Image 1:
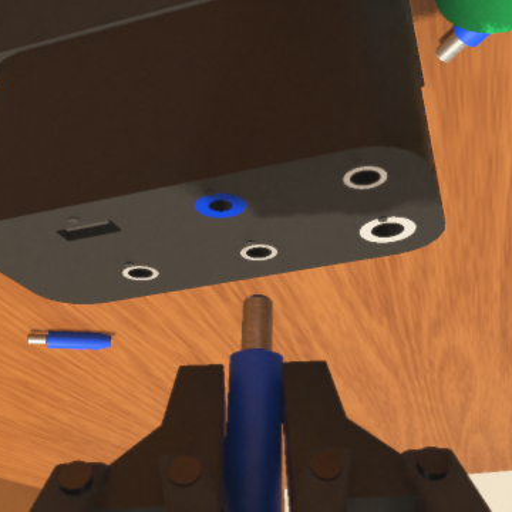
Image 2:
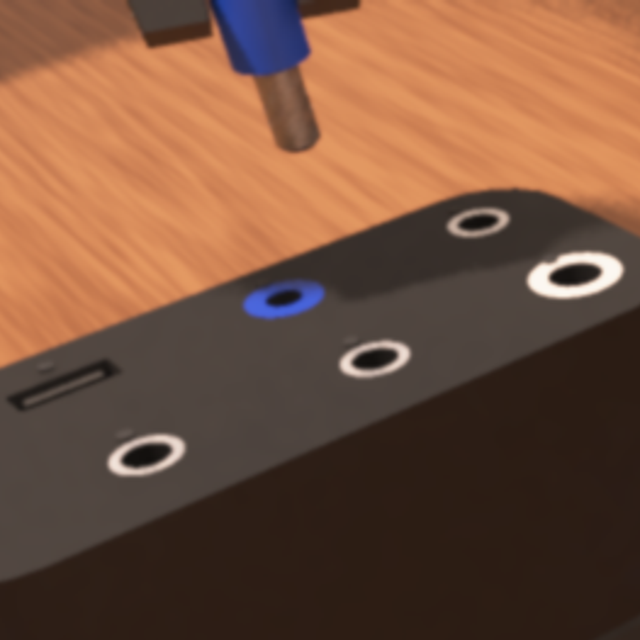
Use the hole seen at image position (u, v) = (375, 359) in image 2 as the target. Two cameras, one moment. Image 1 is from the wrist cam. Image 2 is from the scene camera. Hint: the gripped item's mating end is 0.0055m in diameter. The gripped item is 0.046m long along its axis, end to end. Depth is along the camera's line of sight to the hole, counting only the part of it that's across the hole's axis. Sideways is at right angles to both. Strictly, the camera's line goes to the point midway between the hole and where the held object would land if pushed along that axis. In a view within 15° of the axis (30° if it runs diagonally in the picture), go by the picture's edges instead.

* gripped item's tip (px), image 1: (258, 298)
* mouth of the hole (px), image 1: (258, 252)
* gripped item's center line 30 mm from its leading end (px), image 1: (253, 474)
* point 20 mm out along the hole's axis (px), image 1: (261, 340)
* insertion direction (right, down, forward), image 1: [-0.04, -0.85, 0.52]
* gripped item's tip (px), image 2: (300, 146)
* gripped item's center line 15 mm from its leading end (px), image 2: (260, 26)
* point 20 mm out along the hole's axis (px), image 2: (334, 203)
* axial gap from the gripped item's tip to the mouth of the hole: 19 mm
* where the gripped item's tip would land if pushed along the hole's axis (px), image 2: (338, 287)
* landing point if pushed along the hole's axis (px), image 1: (255, 205)

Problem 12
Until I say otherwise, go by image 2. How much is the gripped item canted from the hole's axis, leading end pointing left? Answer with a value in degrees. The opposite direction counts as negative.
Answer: -3.3

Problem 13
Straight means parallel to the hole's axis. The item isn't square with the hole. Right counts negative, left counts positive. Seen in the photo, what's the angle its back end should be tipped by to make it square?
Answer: -3.3°

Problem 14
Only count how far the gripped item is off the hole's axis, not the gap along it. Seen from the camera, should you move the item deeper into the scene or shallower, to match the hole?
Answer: Shallower

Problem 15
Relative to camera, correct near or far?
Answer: Near

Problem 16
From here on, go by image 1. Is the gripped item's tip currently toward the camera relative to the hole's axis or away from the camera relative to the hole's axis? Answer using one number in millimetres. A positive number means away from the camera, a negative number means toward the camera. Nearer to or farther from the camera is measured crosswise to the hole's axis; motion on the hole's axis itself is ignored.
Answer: -21

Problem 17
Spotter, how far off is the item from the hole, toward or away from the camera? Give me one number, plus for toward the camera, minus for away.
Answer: +21 mm
